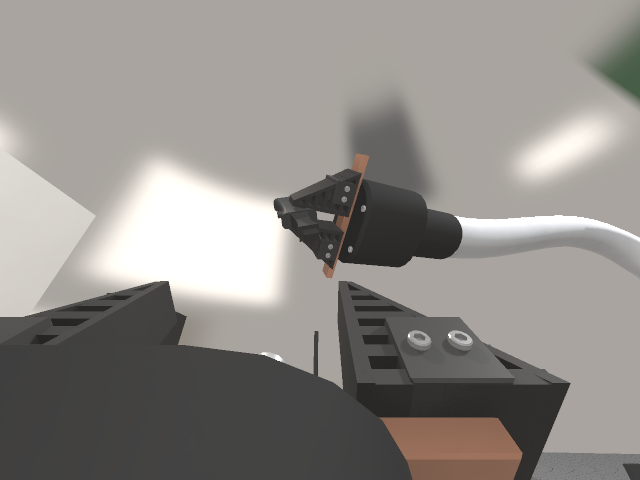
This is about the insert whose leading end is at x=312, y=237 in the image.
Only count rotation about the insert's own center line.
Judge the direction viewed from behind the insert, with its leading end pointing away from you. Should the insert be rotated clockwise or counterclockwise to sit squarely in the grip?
counterclockwise
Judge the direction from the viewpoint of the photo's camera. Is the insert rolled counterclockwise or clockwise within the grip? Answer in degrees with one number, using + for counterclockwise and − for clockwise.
+18
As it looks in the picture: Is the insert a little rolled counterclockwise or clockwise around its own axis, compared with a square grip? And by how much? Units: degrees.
counterclockwise, 18°
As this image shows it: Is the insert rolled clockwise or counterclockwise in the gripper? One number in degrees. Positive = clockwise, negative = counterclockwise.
-18
